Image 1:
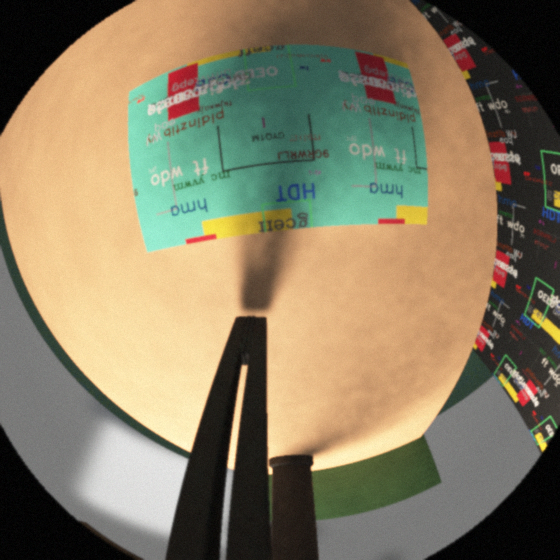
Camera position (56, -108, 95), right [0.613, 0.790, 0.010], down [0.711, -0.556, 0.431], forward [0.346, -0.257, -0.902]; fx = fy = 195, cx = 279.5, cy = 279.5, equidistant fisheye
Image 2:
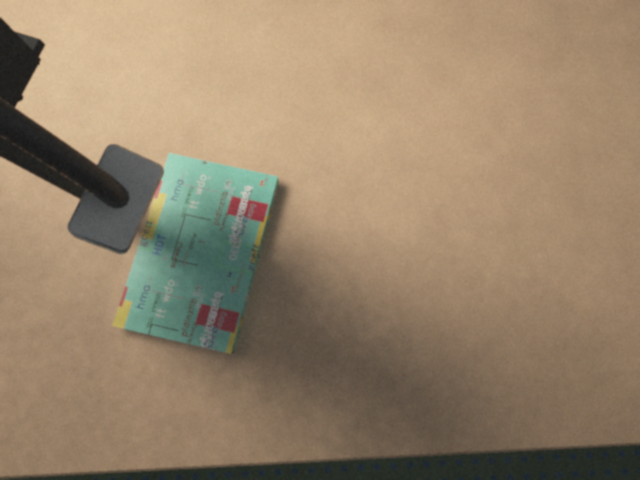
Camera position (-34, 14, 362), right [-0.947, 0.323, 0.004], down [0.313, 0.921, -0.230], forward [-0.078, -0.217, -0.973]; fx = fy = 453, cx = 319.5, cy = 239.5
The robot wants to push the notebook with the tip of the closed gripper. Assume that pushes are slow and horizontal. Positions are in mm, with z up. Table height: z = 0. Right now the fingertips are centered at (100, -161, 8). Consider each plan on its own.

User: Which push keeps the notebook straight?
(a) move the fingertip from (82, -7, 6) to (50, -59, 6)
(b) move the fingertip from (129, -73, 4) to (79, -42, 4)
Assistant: (a)

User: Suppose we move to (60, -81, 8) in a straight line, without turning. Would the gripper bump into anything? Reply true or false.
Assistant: true
